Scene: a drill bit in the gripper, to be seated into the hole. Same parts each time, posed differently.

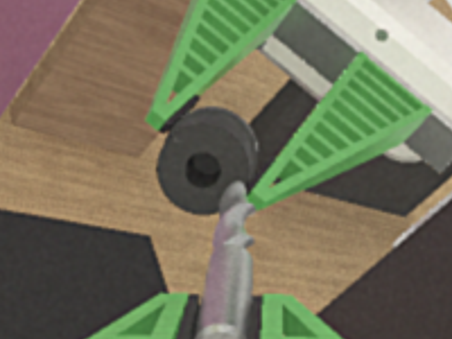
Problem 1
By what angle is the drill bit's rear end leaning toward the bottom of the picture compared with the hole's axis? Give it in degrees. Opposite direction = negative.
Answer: +5
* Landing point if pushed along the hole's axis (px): (239, 196)

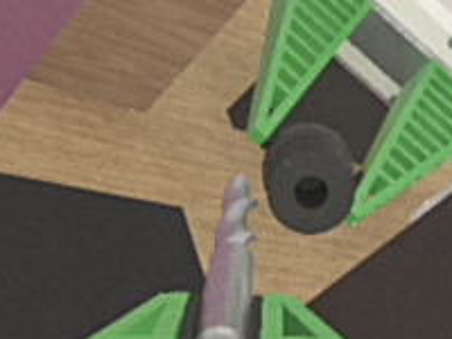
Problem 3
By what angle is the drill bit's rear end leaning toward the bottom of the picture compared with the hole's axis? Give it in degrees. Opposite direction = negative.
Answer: +3
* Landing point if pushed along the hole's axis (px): (242, 181)

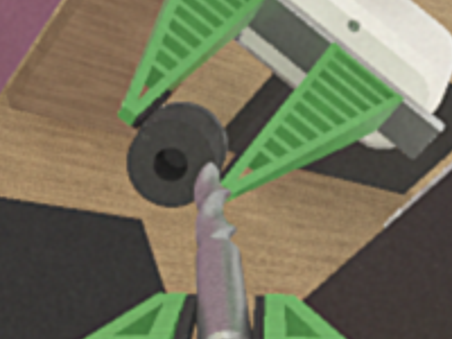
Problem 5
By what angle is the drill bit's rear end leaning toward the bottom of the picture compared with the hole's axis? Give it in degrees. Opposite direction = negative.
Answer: +8
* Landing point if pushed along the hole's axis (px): (214, 171)

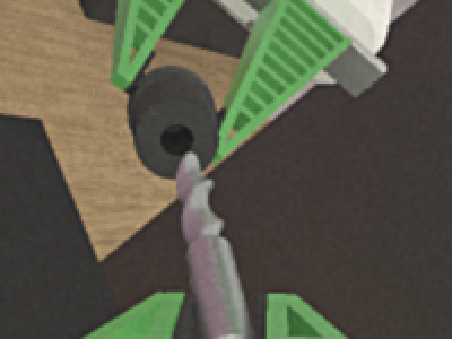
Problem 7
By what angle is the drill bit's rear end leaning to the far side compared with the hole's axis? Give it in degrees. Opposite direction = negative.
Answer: 0
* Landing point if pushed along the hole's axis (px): (185, 139)
